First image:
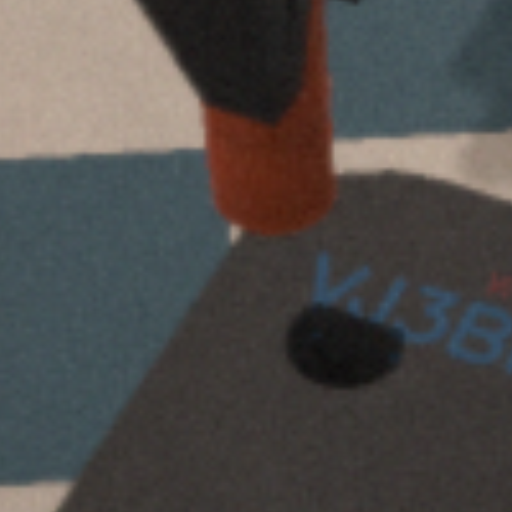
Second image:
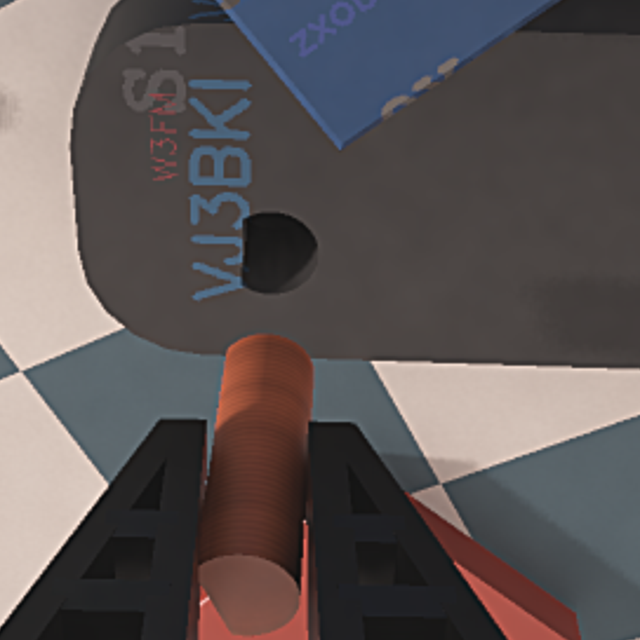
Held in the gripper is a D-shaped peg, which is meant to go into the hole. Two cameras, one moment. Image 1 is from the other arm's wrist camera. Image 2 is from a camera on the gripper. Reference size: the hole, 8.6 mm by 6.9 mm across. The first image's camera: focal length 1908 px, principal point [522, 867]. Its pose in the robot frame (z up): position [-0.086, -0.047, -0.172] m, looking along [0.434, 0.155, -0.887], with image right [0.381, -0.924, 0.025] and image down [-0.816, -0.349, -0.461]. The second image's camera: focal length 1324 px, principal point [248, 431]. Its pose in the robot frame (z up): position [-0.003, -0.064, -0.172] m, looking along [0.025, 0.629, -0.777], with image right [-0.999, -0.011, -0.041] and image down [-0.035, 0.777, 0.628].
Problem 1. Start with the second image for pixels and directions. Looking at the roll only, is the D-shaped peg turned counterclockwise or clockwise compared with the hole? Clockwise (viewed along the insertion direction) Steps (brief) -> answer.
Across its leading end, its midline runs from [233, 383] to [301, 362]
Matched to the hole, that would run from [230, 370] to [304, 374]
So it's rolled about 24° counterclockwise
Answer: counterclockwise
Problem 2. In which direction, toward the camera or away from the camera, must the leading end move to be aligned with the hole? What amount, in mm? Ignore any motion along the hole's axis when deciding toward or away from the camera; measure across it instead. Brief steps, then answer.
The second image: leading end at [267, 372], hole at [270, 254]
The first image: leading end at [273, 191], hole at [345, 341]
Let g be the gap along the axis, d the offset away from the second image's camera, and s the offset to the right in the second image
s ≈ 0.2 mm
In the second image it looks 10.0 mm out along the axis: 0.52 g + 0.85 d = 10.0
In the first image it looks -3.8 mm across the axis (right is positive): -0.87 d - 0.5 s = -3.8
Solving: g = 12.3 mm, d = 4.3 mm
Answer: toward, 4.3 mm
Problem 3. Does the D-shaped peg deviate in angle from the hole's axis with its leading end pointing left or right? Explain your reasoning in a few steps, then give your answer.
Leading end at [267, 372]
20 mm back along its center line: [249, 534]
If it were straight, that would be at [258, 536]
The difference has a component of 9.4 px left
At about 13.78 px/mm, that's 9.4 / 13.78 = 0.7 mm
Its back end leans asin(0.7 / 20) = 2° that way, so its leading end points right
Answer: right
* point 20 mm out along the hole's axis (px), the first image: [326, 110]
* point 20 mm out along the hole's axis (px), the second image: [263, 388]
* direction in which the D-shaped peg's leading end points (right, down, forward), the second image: [0.08, -0.62, 0.78]
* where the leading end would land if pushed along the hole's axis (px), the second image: [271, 294]
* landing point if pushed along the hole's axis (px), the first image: [289, 324]
